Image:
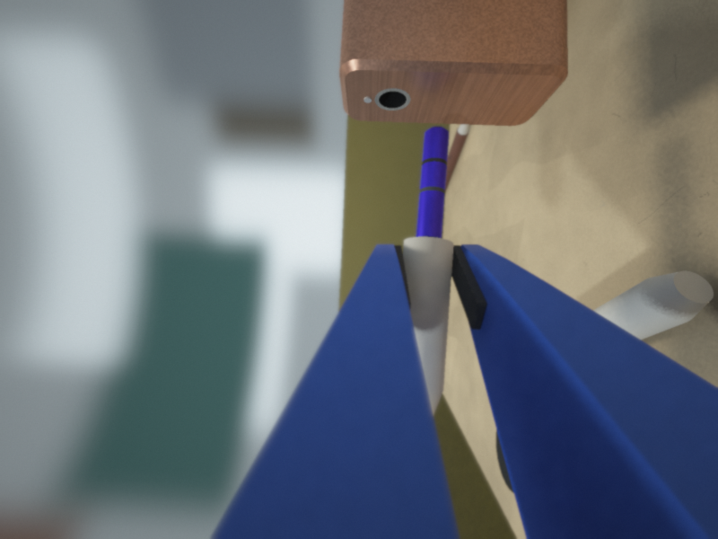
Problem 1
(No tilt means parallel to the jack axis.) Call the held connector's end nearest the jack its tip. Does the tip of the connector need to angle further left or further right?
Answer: Further left
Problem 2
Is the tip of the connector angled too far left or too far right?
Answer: Too far right
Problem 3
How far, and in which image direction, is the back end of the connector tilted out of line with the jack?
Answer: 3° to the left
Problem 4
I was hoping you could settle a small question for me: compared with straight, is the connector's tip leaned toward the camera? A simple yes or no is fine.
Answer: No
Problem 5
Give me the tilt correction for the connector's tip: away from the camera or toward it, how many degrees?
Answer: Toward the camera, 2°
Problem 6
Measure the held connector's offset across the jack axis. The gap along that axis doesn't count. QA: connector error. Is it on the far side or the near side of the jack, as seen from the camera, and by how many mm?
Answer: Far side, 4.4 mm
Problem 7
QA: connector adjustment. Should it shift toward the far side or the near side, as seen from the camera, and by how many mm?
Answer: Near side, 4.4 mm
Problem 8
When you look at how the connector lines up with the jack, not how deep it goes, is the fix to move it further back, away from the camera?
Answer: No
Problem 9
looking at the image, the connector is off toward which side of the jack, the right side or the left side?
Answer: the right side
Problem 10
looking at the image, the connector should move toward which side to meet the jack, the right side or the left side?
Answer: the left side
